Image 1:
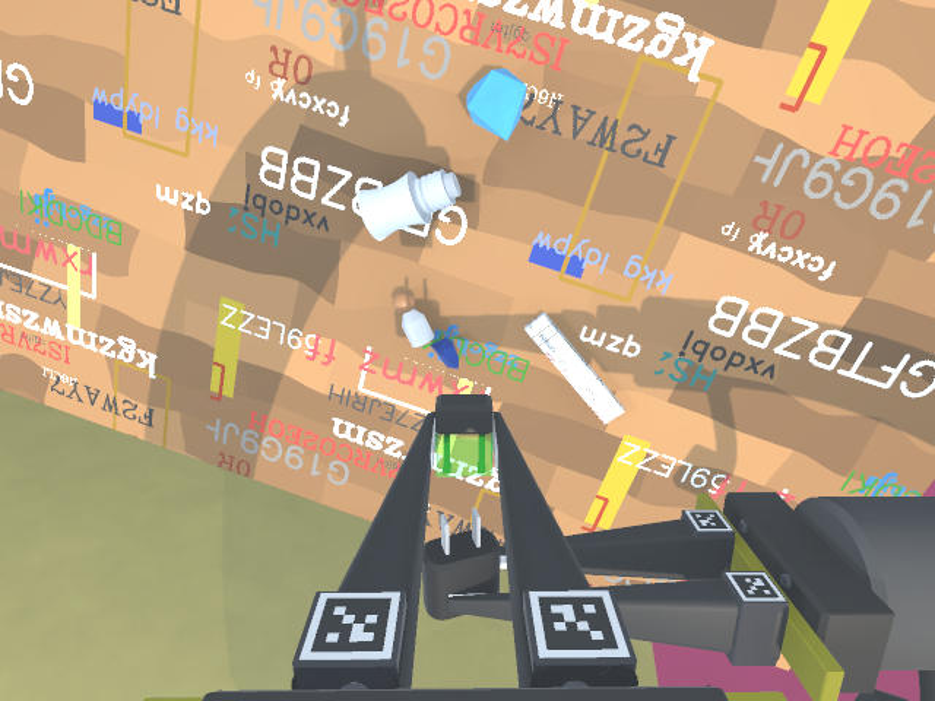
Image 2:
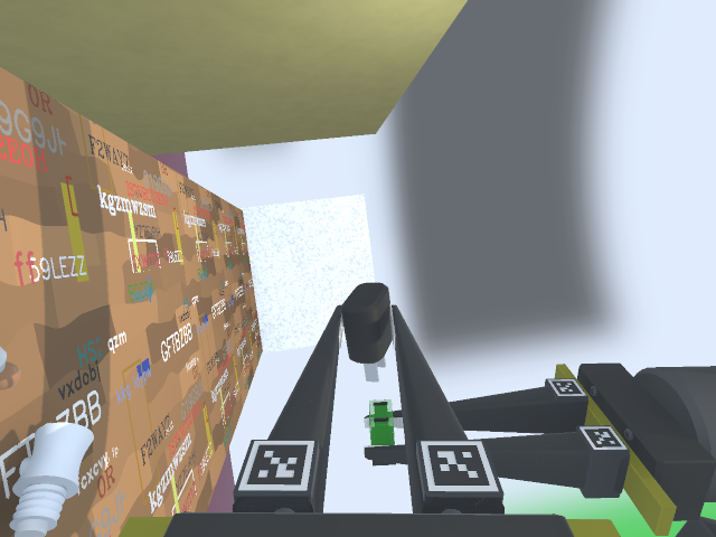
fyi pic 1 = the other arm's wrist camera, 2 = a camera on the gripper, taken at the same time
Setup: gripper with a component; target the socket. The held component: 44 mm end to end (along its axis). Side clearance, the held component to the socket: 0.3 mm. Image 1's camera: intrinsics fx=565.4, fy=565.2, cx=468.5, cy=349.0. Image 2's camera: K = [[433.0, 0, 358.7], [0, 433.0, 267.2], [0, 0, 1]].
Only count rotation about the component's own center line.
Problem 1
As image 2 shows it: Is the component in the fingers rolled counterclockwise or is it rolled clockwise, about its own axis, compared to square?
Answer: Clockwise
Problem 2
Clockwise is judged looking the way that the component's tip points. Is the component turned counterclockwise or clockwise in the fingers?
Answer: Clockwise
